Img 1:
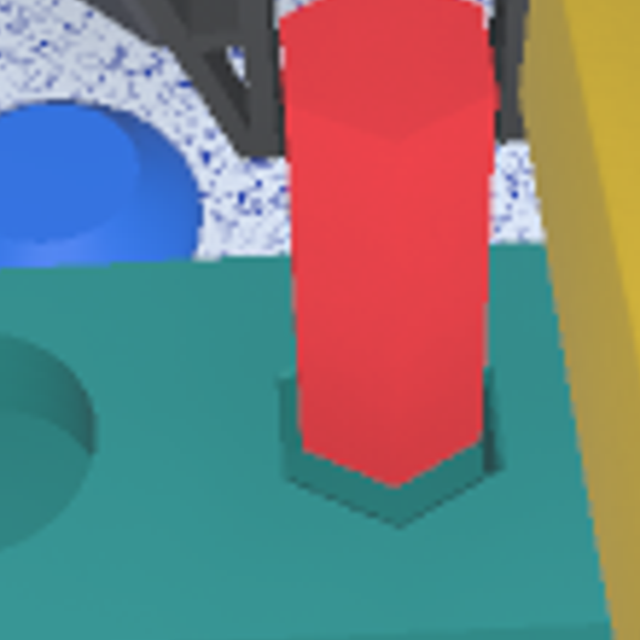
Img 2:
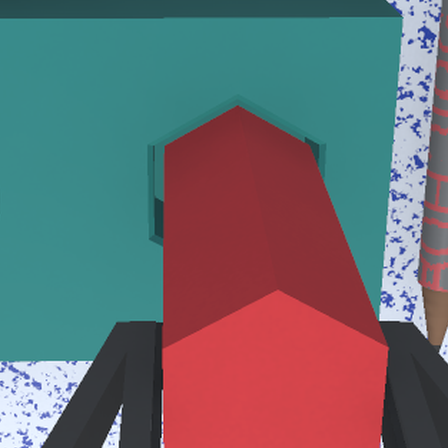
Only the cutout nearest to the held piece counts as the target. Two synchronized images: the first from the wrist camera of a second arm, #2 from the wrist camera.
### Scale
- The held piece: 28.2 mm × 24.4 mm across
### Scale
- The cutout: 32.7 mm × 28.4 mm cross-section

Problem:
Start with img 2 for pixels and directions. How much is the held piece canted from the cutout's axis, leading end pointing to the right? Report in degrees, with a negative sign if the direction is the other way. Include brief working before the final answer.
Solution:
Leading end at [236, 184]
50 mm back along its center line: [259, 320]
If it were straight, that would be at [261, 320]
The difference has a component of 2.1 px to the left
At about 7.85 px/mm, that's 2.1 / 7.85 = 0.3 mm
Its back end leans asin(0.3 / 50) = 0° that way
Final answer: 0
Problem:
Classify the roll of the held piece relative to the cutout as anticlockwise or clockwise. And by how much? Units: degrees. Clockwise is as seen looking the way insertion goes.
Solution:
0°
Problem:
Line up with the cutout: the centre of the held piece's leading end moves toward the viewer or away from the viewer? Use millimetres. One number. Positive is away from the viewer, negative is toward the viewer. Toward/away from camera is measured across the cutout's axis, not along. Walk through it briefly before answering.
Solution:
Img 2: leading end at [236, 184], cutout at [236, 192]
Img 1: leading end at [387, 401], cutout at [389, 419]
Let g be the gap along the axis, d the offset away from img 2's camera, and s the offset to the right in img 2
s ≈ 0.3 mm
In img 2 it looks -1.2 mm out along the axis: 0.36 g + 0.93 d = -1.2
In img 1 it looks 2.5 mm out along the axis: 0.57 g - 0.79 d + 0.22 s = 2.5
Solving: g = 1.6 mm, d = -1.9 mm
Final answer: +1.9
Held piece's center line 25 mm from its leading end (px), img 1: [386, 289]
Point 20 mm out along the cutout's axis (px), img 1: [389, 332]
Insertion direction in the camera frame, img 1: [0.05, 0.69, 0.72]
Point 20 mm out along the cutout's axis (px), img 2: [244, 237]
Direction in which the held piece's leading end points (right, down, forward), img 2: [-0.02, -0.39, 0.92]
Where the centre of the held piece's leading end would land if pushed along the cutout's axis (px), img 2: [235, 181]
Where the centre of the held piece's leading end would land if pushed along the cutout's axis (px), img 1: [387, 407]
